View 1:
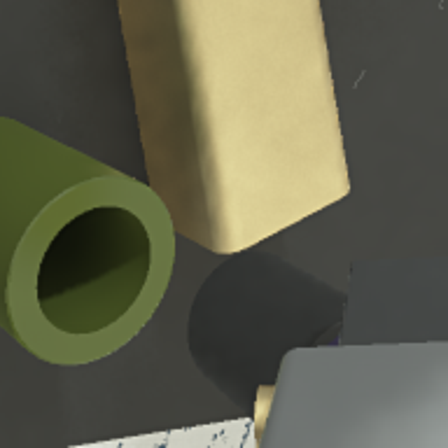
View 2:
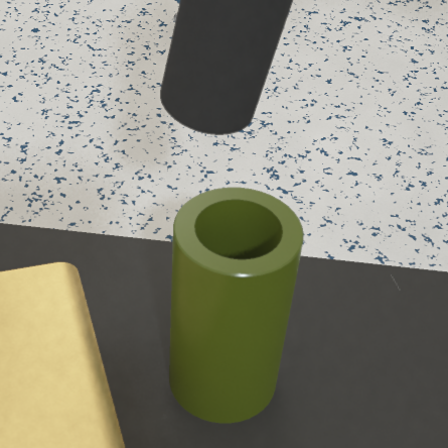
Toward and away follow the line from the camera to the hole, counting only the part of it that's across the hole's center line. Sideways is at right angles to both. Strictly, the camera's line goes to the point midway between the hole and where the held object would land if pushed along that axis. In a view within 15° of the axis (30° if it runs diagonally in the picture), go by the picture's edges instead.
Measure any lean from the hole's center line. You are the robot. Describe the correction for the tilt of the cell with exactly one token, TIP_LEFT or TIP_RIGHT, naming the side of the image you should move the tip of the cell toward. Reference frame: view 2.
TIP_RIGHT

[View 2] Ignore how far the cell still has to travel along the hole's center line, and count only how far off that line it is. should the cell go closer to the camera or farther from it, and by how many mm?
farther from the camera, 2 mm

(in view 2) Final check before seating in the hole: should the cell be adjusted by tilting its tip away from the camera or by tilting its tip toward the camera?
It should be adjusted by tilting its tip 3° toward the camera.

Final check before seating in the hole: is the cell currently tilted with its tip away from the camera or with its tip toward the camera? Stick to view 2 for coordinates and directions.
It is tilted with its tip 3° away from the camera.

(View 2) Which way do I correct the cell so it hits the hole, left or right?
right

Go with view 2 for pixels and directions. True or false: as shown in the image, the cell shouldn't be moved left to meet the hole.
True

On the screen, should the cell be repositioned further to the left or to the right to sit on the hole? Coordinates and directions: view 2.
It should be repositioned further to the right.
